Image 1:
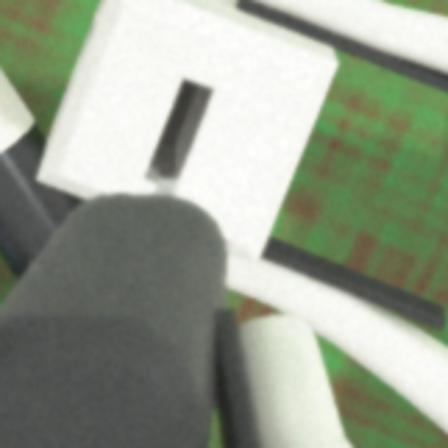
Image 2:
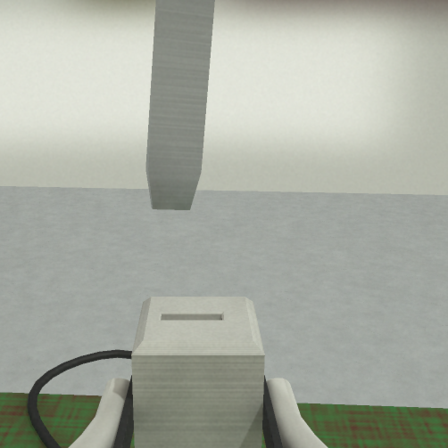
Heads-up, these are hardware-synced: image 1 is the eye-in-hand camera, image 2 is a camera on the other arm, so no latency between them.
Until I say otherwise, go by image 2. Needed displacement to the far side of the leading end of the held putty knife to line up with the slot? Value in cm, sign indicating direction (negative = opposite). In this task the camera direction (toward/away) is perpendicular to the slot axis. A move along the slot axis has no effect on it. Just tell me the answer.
+0.1
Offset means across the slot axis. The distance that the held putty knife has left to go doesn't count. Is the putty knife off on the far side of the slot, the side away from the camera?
No
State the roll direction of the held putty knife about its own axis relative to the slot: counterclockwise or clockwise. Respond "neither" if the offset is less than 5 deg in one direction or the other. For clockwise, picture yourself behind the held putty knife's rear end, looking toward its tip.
counterclockwise
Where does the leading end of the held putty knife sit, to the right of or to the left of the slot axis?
left
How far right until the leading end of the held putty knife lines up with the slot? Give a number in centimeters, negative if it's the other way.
+0.4
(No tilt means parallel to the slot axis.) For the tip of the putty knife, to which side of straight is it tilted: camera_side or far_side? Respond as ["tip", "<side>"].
["tip", "camera_side"]
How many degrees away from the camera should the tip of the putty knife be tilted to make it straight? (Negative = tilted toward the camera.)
5.1°
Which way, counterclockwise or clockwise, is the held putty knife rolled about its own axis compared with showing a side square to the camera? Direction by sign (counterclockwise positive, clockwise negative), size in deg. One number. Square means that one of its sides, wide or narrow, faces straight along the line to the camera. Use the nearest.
+17.3
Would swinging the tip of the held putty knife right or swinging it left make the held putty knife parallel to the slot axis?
right
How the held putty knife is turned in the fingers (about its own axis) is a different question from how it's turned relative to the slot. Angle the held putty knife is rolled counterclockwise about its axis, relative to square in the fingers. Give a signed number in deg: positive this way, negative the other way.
-4.0
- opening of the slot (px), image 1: (178, 135)
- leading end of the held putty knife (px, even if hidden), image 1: (171, 221)
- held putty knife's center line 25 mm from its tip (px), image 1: (155, 261)
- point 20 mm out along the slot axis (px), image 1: (178, 174)
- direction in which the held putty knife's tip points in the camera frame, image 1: [0.10, -0.04, 0.99]
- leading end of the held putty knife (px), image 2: (170, 209)
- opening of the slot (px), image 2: (191, 315)
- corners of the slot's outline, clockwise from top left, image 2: (161, 312), (221, 312), (222, 319), (160, 319)
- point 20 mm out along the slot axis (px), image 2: (191, 227)
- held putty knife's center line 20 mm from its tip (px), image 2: (177, 110)
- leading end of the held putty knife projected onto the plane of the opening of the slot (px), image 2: (172, 317)
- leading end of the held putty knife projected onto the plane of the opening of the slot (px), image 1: (172, 169)
